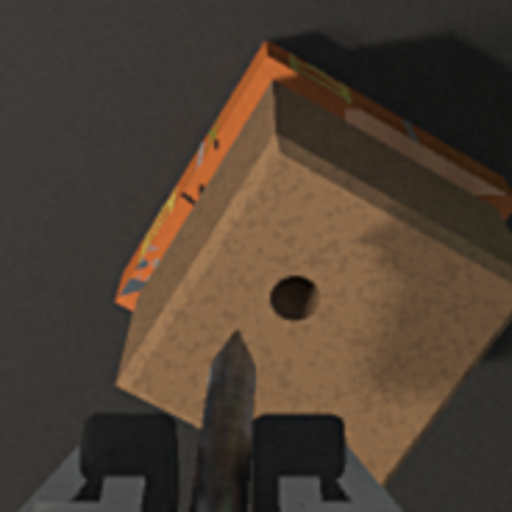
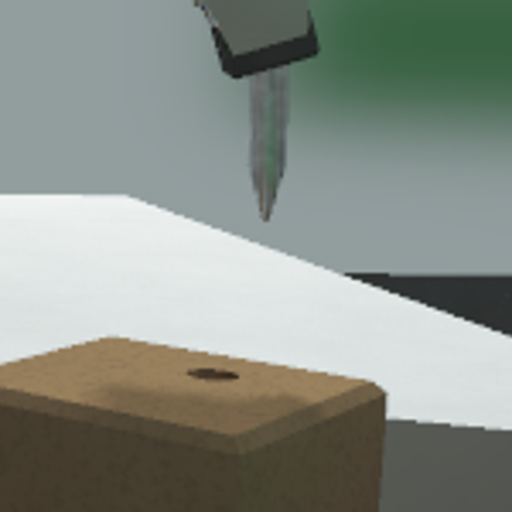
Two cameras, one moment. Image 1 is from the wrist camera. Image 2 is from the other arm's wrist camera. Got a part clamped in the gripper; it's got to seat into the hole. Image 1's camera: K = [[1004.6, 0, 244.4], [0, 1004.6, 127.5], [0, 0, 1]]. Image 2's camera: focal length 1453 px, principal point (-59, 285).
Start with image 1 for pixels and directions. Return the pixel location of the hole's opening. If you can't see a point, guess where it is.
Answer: (295, 298)

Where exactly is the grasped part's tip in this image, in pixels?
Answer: (236, 332)

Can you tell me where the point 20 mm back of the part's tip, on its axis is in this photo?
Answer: (223, 466)

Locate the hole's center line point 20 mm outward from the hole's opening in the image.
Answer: (302, 395)

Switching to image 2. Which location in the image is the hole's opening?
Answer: (212, 374)

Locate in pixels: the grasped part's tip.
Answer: (265, 221)

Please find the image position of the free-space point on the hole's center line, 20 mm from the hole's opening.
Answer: (223, 200)

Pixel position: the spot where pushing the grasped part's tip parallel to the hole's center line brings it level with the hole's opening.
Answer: (256, 365)

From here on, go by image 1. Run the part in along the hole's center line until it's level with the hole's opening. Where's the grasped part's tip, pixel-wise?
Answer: (239, 257)

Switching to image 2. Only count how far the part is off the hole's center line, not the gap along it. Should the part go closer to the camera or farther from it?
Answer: Closer

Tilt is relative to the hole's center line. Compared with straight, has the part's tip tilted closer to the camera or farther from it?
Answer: Closer to the camera.

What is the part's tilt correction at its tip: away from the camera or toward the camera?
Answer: The tip needs 2° away from the camera.

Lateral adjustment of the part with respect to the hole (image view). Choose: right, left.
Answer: Left

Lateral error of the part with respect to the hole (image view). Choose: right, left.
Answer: Right

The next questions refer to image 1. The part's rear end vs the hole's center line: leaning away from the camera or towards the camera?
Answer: Away

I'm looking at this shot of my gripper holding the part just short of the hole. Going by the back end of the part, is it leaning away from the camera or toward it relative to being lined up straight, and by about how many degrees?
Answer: Away from the camera, 2°

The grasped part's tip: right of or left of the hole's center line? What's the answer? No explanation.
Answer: Left

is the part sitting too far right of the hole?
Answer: no
